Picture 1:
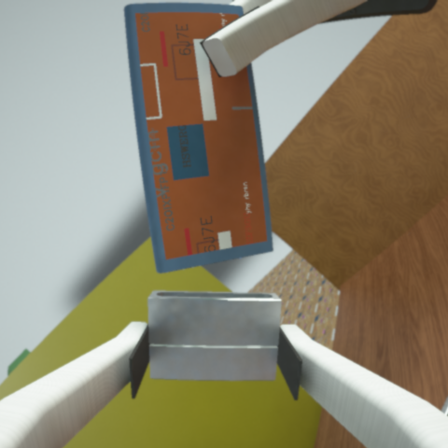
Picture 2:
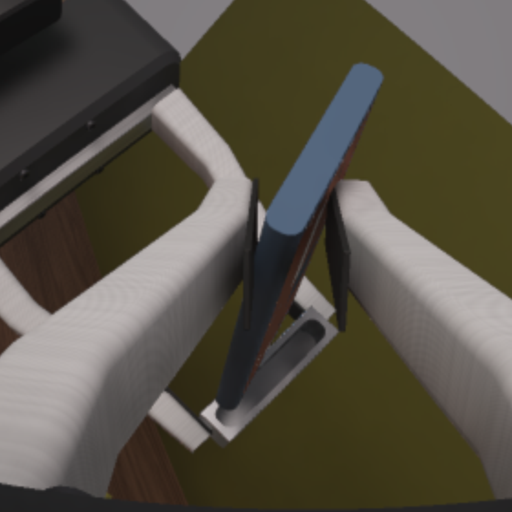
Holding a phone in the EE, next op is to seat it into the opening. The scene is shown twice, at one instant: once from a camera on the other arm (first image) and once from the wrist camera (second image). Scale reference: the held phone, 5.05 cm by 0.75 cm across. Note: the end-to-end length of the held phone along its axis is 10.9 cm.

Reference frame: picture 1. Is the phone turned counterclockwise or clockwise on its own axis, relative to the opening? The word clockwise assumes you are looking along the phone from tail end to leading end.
Counterclockwise

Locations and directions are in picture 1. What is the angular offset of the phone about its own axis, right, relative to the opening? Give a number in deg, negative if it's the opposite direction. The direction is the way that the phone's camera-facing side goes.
17

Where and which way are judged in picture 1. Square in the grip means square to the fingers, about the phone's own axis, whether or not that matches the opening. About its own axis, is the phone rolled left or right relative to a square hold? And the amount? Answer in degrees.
24° left

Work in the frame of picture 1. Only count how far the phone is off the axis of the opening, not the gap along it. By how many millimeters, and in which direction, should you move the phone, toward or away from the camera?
9.2 mm away from the camera

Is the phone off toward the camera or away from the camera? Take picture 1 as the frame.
toward the camera

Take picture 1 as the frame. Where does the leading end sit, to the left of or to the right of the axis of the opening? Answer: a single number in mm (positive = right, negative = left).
0.7

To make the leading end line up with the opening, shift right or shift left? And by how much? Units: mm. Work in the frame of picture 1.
0.7 mm left

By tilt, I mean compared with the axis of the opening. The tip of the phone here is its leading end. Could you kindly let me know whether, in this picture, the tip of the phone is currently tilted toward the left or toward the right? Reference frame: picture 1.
The tip is tilted toward the right.

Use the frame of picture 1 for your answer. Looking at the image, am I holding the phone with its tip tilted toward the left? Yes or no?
No

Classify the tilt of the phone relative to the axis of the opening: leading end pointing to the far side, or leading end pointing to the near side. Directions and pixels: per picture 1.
Far side

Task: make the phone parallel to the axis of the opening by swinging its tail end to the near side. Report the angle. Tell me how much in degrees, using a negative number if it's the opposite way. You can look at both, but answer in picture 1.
-6
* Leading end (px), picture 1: (217, 260)
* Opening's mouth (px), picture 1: (214, 295)
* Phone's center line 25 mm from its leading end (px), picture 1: (209, 199)
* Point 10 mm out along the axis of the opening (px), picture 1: (215, 272)
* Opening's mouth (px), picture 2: (271, 372)
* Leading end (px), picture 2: (257, 345)
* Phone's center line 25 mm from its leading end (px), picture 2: (268, 314)
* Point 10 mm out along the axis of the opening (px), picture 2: (275, 367)
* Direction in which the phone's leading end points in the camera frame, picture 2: [-0.20, 0.68, 0.71]
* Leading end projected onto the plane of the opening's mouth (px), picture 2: (252, 355)
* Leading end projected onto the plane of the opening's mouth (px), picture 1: (216, 299)
